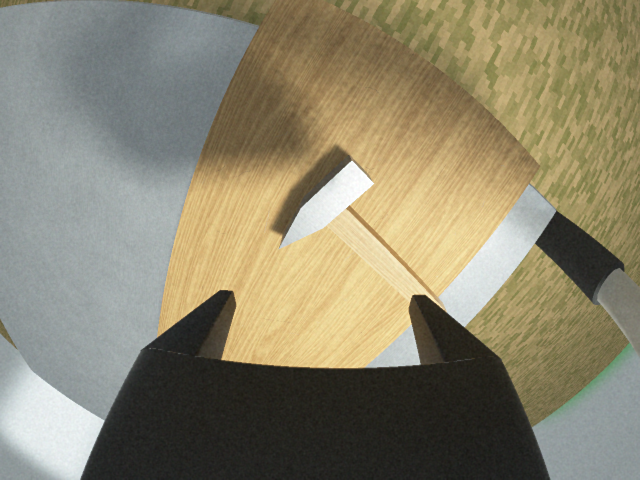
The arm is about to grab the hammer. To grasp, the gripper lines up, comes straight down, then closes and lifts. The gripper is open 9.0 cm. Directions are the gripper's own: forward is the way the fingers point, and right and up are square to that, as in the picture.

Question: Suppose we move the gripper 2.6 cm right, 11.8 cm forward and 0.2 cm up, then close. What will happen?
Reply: A finger hits the hammer on the way in.
